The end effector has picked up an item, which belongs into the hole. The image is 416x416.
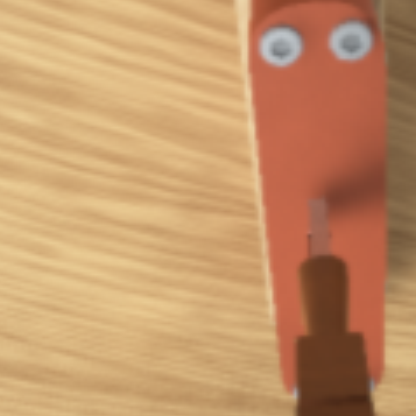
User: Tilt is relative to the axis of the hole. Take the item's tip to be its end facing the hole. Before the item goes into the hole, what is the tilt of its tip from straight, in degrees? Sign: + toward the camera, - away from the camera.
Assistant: -2°

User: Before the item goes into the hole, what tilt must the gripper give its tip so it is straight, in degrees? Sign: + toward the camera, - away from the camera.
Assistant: +2°

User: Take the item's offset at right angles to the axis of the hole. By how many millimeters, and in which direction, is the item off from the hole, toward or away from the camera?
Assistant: 9.0 mm toward the camera

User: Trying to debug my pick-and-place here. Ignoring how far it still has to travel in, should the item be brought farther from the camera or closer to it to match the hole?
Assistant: Farther

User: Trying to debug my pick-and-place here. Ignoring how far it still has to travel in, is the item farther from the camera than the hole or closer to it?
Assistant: Closer
